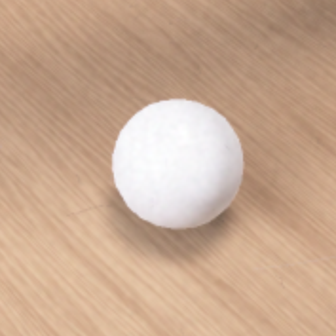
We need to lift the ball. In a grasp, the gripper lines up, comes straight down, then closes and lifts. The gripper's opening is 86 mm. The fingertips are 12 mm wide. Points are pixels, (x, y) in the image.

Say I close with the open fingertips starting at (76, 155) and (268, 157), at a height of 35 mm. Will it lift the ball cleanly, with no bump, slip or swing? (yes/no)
yes
